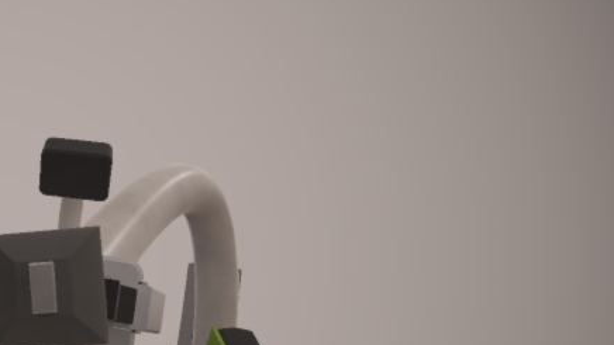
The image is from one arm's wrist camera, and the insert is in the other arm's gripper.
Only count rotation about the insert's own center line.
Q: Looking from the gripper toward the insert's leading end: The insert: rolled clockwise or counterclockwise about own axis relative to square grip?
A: Clockwise
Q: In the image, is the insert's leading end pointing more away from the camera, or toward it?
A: Toward
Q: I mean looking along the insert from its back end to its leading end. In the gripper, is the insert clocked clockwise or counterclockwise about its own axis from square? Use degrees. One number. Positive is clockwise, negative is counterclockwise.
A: 12.9
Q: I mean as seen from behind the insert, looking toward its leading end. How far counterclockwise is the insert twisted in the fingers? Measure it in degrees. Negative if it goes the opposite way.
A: -12.9
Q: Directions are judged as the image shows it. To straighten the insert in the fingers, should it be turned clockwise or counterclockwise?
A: Clockwise
